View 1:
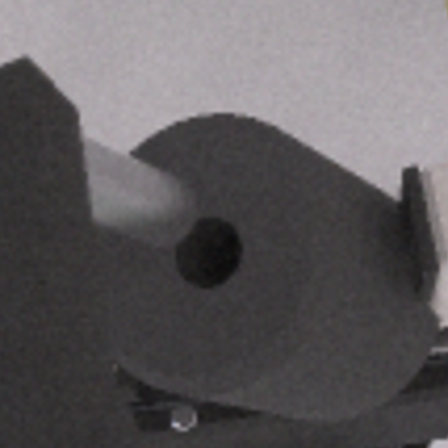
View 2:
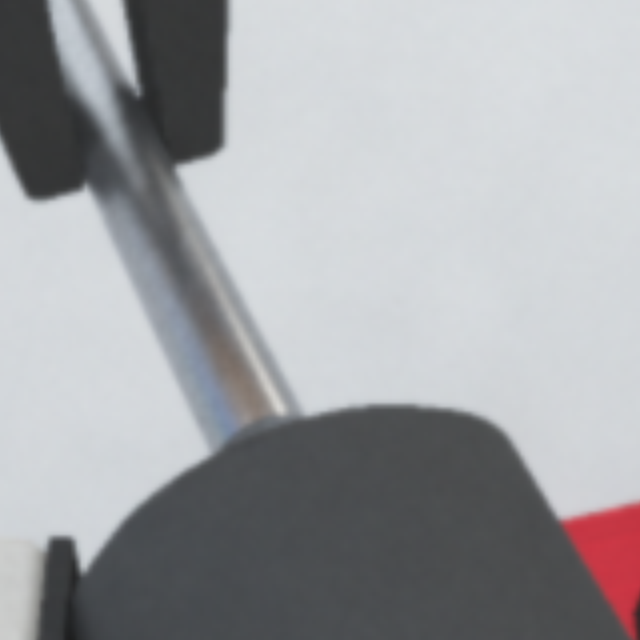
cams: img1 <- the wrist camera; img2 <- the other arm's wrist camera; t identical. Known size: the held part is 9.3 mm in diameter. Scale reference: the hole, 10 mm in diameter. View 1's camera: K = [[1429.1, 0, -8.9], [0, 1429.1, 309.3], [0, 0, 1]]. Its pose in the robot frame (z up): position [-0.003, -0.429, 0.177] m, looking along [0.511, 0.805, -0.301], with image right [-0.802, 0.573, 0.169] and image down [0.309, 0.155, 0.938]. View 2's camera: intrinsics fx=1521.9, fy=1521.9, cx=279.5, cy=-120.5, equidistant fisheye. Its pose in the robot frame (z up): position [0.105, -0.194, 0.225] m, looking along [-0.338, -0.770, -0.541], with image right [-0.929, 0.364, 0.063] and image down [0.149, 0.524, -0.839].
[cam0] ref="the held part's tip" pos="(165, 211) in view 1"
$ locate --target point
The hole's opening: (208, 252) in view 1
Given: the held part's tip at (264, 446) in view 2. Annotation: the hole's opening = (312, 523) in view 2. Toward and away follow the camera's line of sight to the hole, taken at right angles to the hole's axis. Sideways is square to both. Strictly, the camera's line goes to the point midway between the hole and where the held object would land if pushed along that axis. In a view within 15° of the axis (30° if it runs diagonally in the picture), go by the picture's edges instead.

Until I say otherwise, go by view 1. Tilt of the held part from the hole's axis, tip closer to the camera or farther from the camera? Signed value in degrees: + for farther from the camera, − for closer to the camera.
-2
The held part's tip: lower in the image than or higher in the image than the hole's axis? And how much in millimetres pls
Higher, 3 mm
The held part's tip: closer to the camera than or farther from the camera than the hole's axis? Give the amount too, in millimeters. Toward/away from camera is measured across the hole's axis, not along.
Farther, 2 mm
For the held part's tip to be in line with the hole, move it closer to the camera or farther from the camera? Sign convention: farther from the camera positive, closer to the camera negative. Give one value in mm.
-2
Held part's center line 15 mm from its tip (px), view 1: (104, 187)
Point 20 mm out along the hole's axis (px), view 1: (136, 224)
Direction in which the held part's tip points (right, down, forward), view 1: [0.59, 0.15, 0.79]
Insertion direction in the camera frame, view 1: [0.57, 0.14, 0.81]
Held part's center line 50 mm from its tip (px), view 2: (93, 98)
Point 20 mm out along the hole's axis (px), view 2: (229, 349)
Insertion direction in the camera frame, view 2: [0.36, 0.54, -0.76]
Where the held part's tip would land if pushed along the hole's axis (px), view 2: (311, 545)
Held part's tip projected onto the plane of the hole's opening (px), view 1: (203, 227)
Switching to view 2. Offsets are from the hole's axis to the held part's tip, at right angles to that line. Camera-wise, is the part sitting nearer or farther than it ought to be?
farther
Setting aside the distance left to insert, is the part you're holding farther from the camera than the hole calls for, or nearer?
Farther
